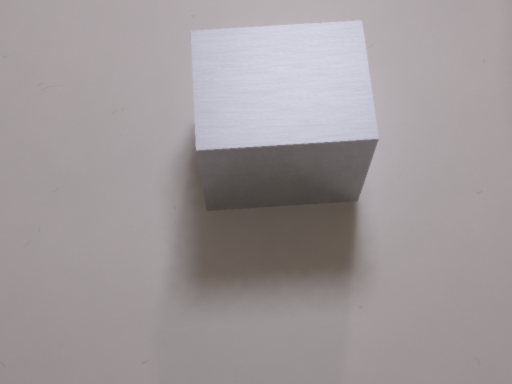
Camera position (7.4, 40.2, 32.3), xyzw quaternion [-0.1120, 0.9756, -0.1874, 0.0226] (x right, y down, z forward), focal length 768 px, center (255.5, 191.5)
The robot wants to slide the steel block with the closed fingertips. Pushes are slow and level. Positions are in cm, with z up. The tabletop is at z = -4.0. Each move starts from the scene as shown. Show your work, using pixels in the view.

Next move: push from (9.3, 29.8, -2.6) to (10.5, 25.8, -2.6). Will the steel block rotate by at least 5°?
Center of mass: (279, 121)
Path: (268, 257) to (262, 177)
Looking along the push, its line passes 0.9 cm left of the center of mass.
Pushing on the left turns it clockwise.
Answer: Yes

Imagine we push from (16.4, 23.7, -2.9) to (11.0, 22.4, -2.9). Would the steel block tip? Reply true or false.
Center of mass: (279, 121)
Path: (159, 118) to (267, 118)
The push is 1.1 cm up, and the edge of the base is 4.5 cm past the center of mass.
Tipping takes table friction over about 4.1, and most tables have less.
Answer: false

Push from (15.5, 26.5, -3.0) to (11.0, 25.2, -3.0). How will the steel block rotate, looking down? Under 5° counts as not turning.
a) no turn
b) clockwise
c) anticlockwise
Center of mass: (279, 121)
Path: (160, 172) to (254, 167)
Looking along the push, its line passes 1.2 cm right of the center of mass.
Pushing on the right turns it counterclockwise.
Answer: c

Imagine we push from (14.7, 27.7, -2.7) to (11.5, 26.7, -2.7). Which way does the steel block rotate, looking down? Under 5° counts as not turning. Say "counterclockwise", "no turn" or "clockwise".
Center of mass: (279, 121)
Path: (169, 195) to (238, 190)
Looking along the push, its line passes 2.5 cm right of the center of mass.
Pushing on the right turns it counterclockwise.
Answer: counterclockwise

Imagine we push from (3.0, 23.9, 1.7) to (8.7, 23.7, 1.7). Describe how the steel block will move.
Center of mass: (279, 121)
Path: (437, 136) to (312, 106)
Looking along the push, its line passes 0.1 cm right of the center of mass.
That leaves almost no lever to turn it.
Answer: It slides along with almost no turn.
